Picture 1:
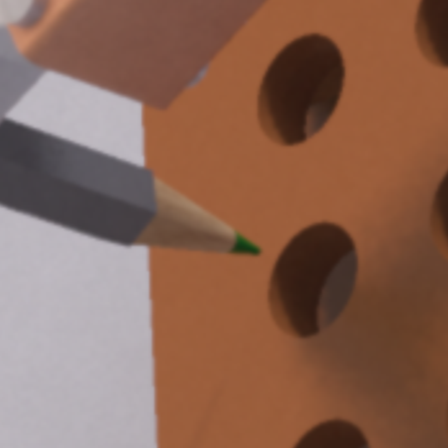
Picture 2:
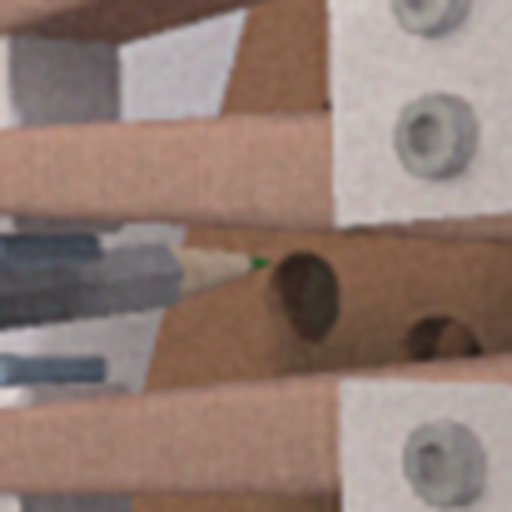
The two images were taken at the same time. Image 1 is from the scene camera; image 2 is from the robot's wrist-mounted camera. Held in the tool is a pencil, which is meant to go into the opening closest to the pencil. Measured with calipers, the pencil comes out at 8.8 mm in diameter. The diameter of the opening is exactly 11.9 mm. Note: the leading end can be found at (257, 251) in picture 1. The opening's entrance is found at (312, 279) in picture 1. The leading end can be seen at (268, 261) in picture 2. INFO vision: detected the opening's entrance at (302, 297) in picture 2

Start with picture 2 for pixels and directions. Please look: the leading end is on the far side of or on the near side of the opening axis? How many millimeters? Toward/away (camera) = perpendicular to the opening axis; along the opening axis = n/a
2 mm to the far side
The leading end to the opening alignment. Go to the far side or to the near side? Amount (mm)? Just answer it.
2 mm to the near side
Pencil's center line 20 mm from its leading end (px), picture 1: (118, 202)
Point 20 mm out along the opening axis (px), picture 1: (168, 218)
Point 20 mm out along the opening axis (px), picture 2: (187, 300)
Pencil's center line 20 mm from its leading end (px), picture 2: (152, 277)
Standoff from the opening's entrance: 4 mm
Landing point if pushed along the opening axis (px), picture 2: (288, 261)
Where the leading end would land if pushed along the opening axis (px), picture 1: (282, 261)
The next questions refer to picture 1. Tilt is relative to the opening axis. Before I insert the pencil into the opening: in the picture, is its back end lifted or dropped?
Dropped
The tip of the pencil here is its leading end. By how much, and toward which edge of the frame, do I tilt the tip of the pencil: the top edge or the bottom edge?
3° toward the bottom edge
